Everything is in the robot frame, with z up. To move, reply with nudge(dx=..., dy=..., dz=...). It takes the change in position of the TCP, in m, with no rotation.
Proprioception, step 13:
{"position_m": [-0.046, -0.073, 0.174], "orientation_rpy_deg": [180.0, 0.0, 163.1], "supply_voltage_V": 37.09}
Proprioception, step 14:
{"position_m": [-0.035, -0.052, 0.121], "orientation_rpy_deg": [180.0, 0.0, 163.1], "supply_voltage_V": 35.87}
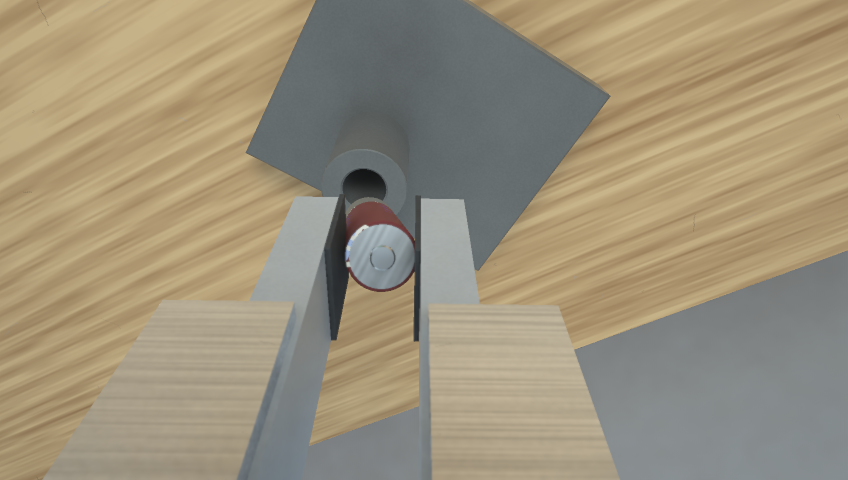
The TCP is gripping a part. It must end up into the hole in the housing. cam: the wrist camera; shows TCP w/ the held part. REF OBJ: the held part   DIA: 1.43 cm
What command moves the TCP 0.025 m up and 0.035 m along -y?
nudge(dx=0.000, dy=-0.035, dz=0.025)
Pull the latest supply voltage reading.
35.87 V
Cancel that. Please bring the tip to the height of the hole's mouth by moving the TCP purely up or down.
nudge(dx=0.000, dy=0.000, dz=-0.033)
